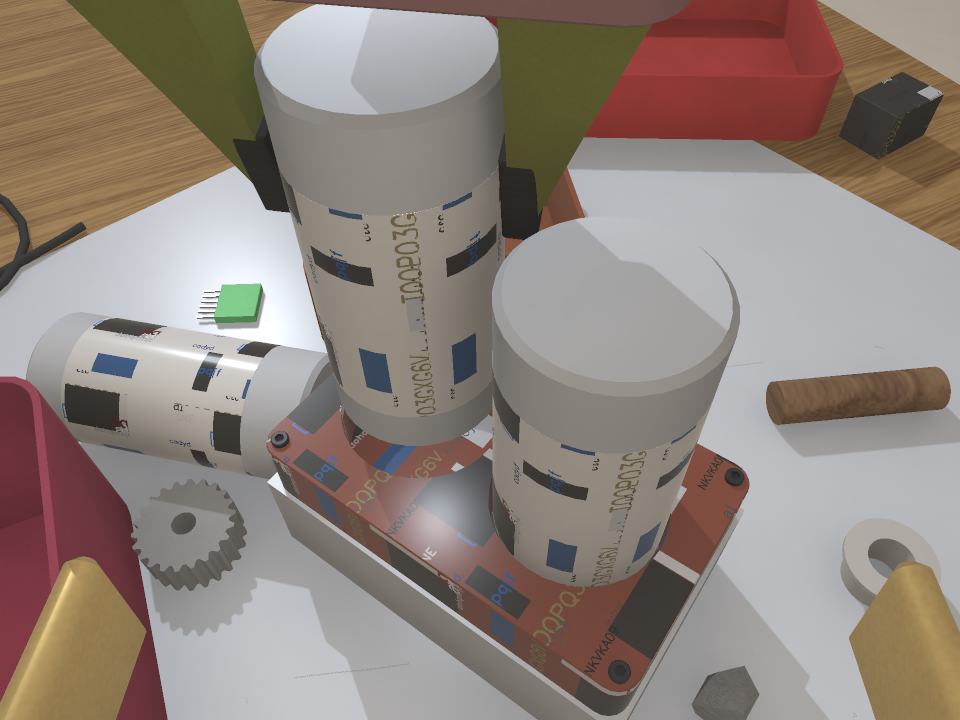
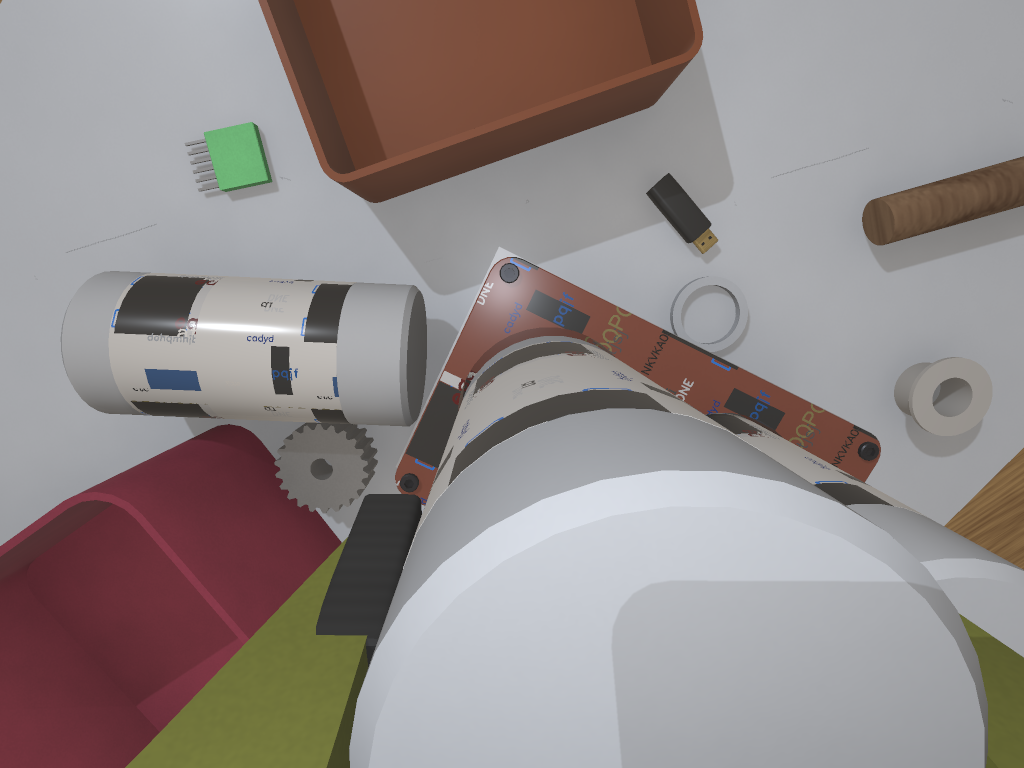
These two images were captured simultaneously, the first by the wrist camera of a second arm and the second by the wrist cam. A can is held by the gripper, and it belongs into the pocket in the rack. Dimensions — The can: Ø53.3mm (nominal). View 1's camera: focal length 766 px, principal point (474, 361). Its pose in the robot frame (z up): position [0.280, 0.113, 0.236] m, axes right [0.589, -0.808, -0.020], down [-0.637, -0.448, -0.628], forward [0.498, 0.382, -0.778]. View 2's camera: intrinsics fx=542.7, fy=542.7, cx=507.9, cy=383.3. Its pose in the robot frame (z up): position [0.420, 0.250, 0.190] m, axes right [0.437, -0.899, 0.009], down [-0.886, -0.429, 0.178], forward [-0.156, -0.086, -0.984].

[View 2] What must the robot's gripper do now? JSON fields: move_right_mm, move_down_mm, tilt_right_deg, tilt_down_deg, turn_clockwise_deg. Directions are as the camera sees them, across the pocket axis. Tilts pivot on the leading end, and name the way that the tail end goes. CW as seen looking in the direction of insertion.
{"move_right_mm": -0.1, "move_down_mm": 0.3, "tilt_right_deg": 0, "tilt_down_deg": 0, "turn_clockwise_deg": 0}
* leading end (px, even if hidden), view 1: (420, 379)
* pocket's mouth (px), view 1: (423, 406)
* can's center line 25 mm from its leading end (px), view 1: (414, 329)
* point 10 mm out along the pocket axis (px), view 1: (421, 388)
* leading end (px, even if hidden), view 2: (551, 427)
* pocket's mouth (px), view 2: (547, 416)
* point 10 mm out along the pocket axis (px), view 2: (549, 424)
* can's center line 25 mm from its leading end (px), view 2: (560, 454)
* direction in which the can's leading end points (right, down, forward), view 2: [-0.01, -0.18, 0.98]
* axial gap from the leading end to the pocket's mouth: 14.3 mm
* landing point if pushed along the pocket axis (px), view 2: (547, 415)
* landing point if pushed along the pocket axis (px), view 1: (424, 405)
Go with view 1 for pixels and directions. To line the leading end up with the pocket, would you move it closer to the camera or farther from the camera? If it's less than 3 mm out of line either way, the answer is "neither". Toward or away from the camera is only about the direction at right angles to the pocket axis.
neither
